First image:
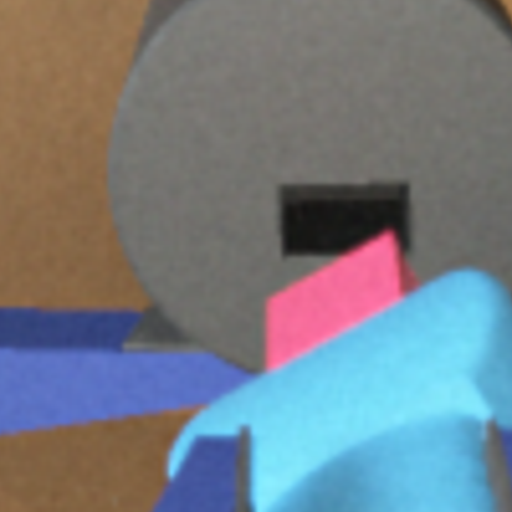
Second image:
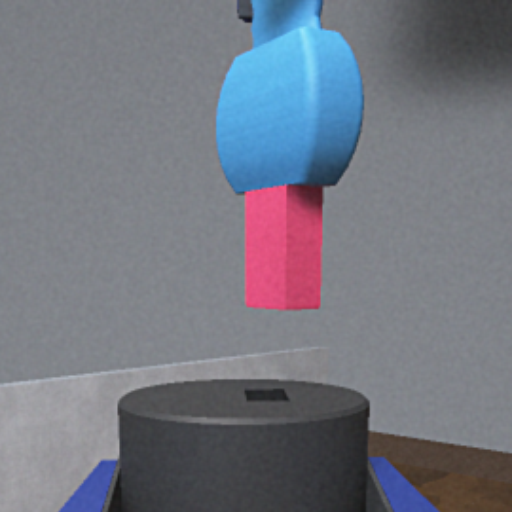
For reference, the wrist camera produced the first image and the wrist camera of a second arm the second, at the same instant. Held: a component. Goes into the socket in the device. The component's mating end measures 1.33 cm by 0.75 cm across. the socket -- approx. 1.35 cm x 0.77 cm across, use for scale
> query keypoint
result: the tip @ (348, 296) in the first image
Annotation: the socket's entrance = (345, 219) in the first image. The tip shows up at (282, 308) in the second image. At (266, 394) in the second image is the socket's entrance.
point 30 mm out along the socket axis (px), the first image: (355, 317)
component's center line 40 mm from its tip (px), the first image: (364, 462)
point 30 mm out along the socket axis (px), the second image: (267, 227)
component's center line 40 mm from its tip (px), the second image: (284, 68)
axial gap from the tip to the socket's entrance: 16.0 mm
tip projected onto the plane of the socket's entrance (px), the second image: (281, 394)
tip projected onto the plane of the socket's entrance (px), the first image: (344, 246)

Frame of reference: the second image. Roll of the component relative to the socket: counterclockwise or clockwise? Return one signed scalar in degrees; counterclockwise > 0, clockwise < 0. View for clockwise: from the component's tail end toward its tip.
29

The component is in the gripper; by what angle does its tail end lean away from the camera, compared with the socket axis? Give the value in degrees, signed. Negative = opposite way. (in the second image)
0
